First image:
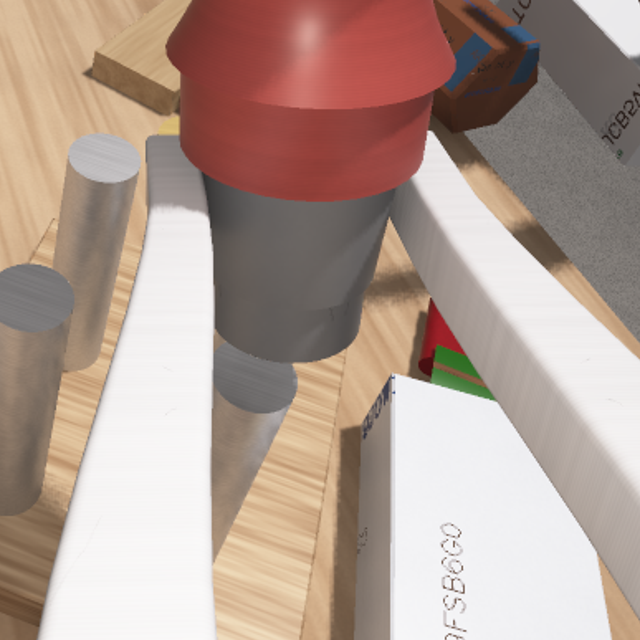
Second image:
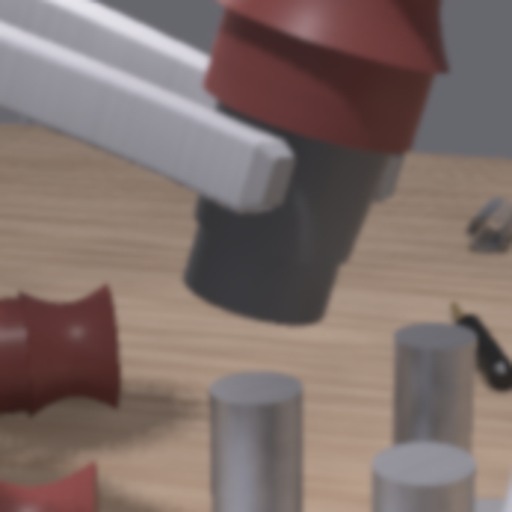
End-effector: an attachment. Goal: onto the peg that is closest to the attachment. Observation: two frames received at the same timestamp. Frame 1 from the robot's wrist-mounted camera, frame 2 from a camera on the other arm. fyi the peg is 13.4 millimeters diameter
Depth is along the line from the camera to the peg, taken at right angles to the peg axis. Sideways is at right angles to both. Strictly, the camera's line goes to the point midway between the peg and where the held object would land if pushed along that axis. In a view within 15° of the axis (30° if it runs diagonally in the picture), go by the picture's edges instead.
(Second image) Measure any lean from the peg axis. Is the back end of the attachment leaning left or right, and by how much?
Right, 16°
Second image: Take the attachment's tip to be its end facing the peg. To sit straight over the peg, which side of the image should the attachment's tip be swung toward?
Right
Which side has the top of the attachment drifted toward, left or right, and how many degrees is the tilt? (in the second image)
Right, 16°
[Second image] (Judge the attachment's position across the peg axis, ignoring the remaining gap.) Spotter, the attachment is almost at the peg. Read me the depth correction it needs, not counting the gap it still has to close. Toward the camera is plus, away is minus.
-0.9 mm
